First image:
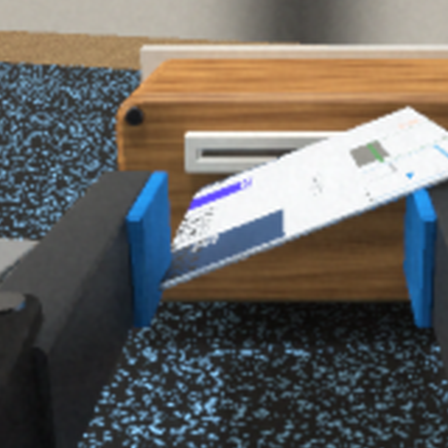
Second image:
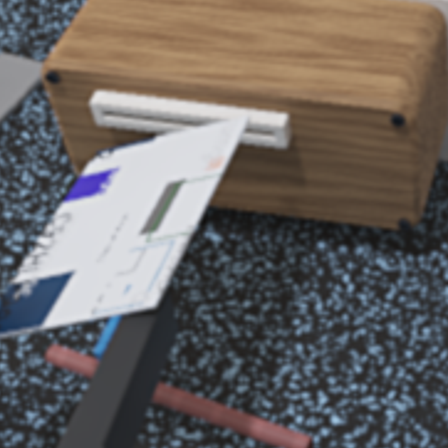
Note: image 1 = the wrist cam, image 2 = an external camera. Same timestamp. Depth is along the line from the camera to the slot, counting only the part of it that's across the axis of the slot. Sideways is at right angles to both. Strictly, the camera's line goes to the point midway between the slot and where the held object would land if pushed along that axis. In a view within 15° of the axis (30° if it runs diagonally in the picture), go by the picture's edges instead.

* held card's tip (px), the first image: (304, 150)
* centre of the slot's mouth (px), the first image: (309, 154)
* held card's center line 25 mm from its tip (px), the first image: (307, 165)
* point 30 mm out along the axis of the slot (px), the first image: (308, 191)
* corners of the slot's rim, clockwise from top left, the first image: (199, 150), (419, 150), (418, 158), (200, 158)
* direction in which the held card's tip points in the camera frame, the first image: [-0.04, -0.18, 0.98]
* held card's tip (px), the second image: (173, 134)
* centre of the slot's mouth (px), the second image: (188, 125)
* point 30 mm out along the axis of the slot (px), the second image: (154, 190)
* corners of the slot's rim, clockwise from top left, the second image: (103, 112), (272, 133), (273, 138), (105, 117)
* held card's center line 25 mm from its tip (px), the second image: (145, 182)
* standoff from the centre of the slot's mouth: 9 mm
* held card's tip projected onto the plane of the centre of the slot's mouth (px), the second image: (182, 116)
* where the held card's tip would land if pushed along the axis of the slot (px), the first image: (304, 140)
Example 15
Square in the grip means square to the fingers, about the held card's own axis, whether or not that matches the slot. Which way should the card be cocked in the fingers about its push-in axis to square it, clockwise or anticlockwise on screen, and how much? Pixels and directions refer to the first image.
clockwise, 21°
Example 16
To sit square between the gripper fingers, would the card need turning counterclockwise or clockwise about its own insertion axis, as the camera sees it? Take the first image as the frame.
Clockwise
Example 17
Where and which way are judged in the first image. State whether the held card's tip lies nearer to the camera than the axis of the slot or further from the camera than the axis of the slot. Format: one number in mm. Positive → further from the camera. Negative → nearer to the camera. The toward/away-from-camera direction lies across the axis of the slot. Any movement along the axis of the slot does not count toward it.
-4
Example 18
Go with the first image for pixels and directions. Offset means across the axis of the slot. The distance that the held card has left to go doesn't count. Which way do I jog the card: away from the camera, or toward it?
away
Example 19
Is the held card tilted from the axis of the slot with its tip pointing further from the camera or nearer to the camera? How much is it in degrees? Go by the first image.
8° further
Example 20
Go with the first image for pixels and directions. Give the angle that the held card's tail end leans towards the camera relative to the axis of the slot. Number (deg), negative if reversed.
8
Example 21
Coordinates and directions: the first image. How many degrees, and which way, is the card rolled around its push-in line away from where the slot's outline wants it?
21° counterclockwise.
